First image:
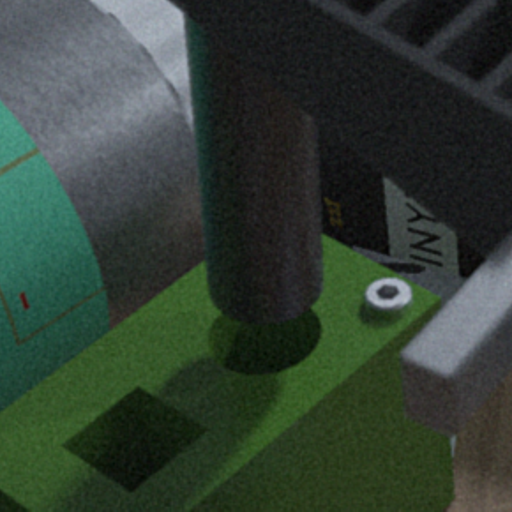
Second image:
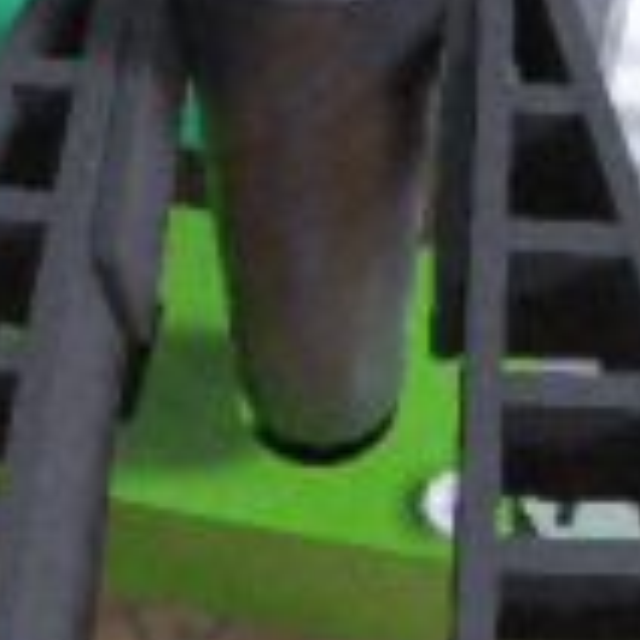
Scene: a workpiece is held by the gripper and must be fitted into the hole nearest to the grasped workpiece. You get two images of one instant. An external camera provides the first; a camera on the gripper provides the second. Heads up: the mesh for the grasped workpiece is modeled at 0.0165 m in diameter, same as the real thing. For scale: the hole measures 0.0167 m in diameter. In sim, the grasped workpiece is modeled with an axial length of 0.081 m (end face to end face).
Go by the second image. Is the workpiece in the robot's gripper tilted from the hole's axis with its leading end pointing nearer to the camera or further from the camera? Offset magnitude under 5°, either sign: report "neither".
neither

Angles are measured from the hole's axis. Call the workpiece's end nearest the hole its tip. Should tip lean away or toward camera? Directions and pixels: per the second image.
toward

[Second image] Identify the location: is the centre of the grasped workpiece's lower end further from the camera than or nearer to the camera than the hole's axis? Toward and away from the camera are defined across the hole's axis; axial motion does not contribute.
nearer

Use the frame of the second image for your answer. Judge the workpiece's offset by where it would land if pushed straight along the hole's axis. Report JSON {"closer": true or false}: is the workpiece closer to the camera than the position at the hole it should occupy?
{"closer": true}

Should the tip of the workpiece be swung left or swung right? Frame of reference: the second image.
It should be swung right.

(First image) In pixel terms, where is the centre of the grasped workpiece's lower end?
(266, 294)

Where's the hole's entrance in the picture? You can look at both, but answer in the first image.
(264, 334)

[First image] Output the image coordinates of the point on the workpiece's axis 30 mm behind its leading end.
(255, 127)

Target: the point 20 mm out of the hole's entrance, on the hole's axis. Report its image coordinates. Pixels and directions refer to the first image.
(249, 229)

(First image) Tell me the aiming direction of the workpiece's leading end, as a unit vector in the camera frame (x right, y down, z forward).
[-0.03, 0.82, 0.57]

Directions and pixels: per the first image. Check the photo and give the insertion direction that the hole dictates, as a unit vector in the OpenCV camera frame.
[0.02, 0.82, 0.58]

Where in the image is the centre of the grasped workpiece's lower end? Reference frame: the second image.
(321, 372)

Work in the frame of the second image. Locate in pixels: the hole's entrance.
(318, 392)

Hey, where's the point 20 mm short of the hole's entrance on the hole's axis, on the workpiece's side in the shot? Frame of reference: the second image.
(309, 311)

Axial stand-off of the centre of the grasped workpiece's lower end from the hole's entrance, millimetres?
7.6 mm

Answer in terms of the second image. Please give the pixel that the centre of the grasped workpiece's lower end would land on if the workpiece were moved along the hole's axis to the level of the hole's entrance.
(325, 400)

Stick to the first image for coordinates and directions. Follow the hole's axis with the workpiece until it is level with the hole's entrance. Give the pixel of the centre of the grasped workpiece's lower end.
(272, 333)
